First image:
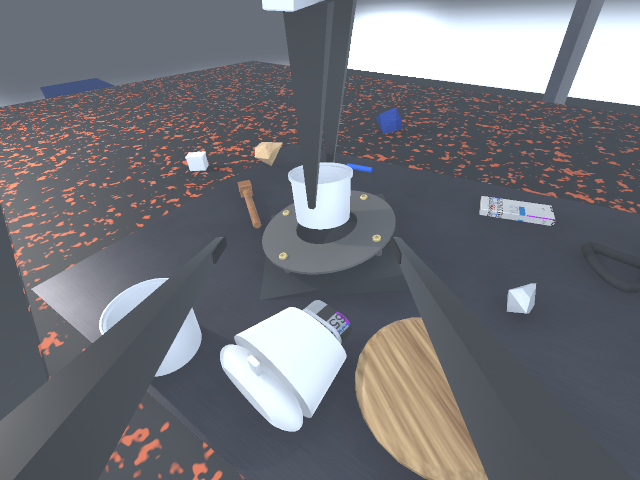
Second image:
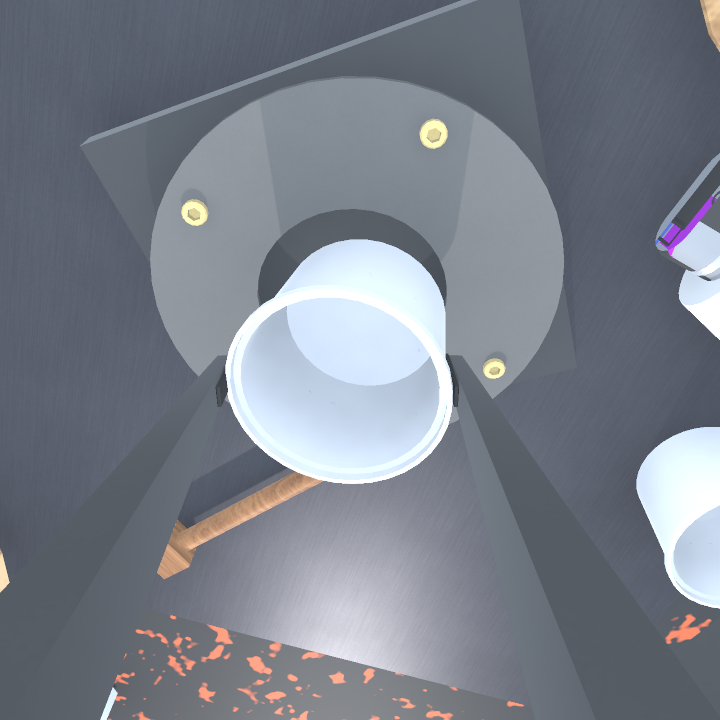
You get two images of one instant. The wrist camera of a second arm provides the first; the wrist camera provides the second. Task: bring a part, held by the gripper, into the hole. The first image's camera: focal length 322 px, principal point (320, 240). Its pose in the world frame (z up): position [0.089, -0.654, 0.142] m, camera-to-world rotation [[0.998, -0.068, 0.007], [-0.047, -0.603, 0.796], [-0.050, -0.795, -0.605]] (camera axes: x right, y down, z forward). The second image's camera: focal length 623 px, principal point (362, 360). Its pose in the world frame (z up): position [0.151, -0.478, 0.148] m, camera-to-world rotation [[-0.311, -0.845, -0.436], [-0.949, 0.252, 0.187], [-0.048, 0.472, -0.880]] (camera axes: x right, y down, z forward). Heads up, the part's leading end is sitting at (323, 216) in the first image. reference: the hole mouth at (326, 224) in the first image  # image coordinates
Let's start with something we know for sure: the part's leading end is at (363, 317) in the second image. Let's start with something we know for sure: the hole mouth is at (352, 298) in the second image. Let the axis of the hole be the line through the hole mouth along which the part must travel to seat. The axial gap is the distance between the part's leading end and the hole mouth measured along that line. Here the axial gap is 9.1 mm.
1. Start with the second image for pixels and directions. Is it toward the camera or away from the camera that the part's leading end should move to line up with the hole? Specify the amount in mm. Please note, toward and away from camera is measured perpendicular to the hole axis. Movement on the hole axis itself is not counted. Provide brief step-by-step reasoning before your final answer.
The second image: leading end at (363, 317), hole at (352, 298)
The first image: leading end at (323, 216), hole at (326, 224)
Let g be the gap along the axis, d the offset away from the second image's camera, and s the offset to the right in the second image
s ≈ 2.8 mm
In the second image it looks 4.6 mm out along the axis: 0.51 g + 0.86 d - 0.01 s = 4.6
In the first image it looks 6.1 mm out along the axis: 0.83 g + 0.22 d - 0.52 s = 6.1
Solving: g = 9.1 mm, d = 0.0 mm
Answer: 0.0 mm

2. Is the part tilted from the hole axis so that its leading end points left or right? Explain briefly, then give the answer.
Leading end at (363, 317)
30 mm back along its center line: (340, 384)
If it were straight, that would be at (363, 397)
The difference has a component of 23.3 px left
At about 4.96 px/mm, that's 23.3 / 4.96 = 4.7 mm
Its tail end leans asin(4.7 / 30) = 9° that way, so its leading end points right
Answer: right

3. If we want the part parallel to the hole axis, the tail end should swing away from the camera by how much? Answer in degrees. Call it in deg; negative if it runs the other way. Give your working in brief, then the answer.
Leading end at (363, 317)
30 mm back along its center line: (340, 384)
If it were straight, that would be at (363, 397)
The difference has a component of 11.7 px toward the camera
At about 3.84 px/mm, that's 11.7 / 3.84 = 3.0 mm
Its tail end leans asin(3.0 / 30) = 6° that way, so its leading end points away from the camera
Answer: 6
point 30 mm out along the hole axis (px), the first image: (318, 190)
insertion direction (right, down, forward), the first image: [0.20, 0.77, 0.60]
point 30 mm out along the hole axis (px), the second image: (350, 370)
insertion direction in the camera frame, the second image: [0.00, -0.60, 0.80]
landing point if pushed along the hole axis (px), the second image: (363, 298)
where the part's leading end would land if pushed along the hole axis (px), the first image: (325, 226)

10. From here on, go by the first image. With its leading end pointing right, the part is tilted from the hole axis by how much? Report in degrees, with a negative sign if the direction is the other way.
-9
